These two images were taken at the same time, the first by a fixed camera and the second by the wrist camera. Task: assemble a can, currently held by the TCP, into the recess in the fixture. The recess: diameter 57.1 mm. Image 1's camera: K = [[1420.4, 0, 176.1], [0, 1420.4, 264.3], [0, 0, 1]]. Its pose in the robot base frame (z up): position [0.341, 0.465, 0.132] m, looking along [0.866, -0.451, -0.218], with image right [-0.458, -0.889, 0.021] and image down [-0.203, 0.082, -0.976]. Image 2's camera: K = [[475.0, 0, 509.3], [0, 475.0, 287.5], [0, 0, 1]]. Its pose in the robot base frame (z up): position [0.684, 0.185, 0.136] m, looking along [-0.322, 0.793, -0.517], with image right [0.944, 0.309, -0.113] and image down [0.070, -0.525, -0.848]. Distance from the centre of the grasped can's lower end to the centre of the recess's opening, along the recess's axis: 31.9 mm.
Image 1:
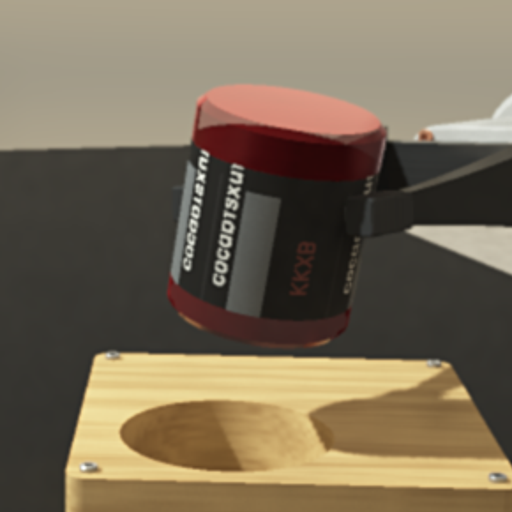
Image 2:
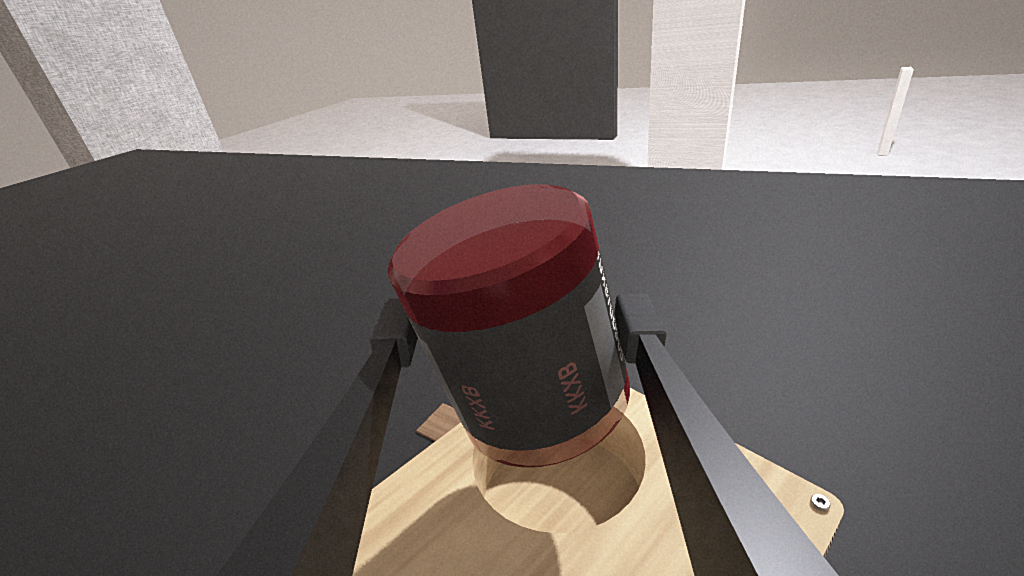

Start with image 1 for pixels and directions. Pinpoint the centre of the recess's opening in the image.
(226, 433)

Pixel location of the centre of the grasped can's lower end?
(256, 313)

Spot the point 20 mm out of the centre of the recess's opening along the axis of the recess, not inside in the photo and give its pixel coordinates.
(229, 361)

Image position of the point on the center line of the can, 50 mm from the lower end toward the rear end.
(289, 130)

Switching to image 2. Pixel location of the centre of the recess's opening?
(557, 450)

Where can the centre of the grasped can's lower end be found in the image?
(545, 399)

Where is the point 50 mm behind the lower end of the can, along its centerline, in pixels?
(491, 248)

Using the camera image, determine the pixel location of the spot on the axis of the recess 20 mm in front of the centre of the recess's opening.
(553, 407)

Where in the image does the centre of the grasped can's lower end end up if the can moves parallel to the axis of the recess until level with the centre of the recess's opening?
(553, 472)

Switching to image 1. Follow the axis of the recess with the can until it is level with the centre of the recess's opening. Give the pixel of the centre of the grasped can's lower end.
(252, 428)

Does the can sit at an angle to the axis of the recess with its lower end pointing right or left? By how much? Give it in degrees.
left, 8°

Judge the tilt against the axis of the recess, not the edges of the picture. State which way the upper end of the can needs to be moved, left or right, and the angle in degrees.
Left, 8 degrees

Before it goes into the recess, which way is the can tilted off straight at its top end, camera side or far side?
Camera side

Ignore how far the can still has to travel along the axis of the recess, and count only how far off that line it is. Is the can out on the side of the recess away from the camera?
Yes

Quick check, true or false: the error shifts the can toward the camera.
False
